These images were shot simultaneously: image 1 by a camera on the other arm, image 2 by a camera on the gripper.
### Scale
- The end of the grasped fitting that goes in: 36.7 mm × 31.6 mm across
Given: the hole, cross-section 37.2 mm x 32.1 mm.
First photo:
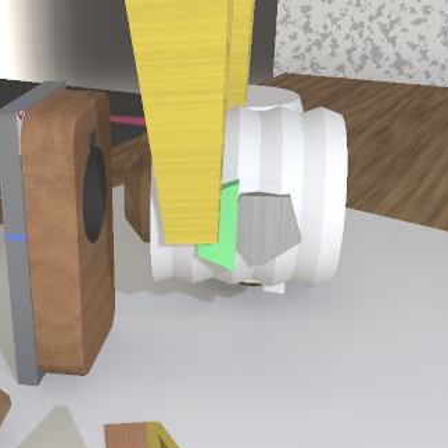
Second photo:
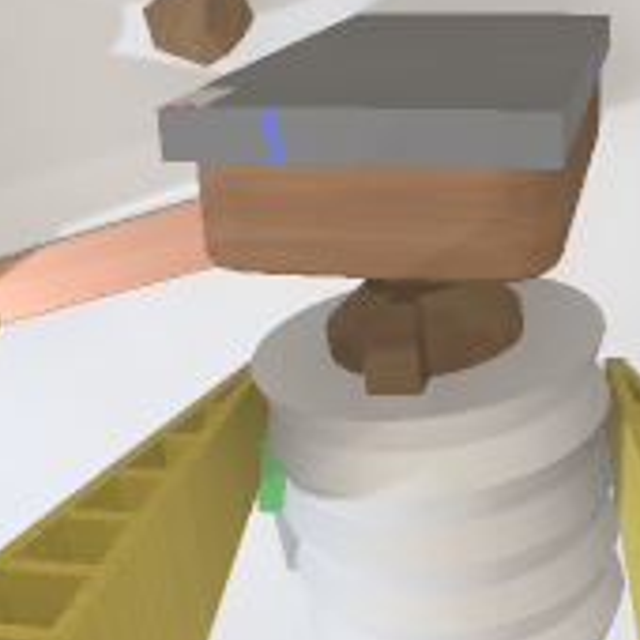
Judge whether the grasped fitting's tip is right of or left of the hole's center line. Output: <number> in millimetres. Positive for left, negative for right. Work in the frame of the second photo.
-0.9
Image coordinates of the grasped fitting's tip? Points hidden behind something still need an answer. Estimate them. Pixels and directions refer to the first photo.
[127, 193]
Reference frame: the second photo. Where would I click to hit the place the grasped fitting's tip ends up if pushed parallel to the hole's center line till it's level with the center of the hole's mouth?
[414, 211]
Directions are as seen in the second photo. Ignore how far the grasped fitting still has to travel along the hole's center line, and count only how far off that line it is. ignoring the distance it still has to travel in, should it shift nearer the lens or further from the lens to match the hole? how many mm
further from the lens, 0.9 mm
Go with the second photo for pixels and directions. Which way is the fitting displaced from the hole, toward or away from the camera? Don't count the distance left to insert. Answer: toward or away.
toward
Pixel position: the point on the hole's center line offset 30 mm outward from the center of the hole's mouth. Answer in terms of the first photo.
[184, 199]
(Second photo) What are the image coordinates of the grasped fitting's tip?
[417, 276]
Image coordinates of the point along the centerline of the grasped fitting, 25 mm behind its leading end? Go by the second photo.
[438, 415]
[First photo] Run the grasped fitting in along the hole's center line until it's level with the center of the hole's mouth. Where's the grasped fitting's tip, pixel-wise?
[95, 192]
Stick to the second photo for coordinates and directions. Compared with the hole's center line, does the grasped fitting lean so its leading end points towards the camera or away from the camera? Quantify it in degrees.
1° away
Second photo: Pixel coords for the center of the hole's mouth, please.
[409, 210]
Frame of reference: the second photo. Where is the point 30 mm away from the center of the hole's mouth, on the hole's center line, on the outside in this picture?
[418, 382]
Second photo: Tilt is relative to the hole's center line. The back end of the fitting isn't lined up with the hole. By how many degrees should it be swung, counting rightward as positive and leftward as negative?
-5°
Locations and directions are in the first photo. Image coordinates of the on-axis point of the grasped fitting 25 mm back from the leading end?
[202, 195]
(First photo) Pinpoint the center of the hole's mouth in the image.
[94, 194]
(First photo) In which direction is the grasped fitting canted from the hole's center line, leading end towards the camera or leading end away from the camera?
Towards
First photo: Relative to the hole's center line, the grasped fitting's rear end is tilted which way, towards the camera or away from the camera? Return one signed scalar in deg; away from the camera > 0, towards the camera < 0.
5
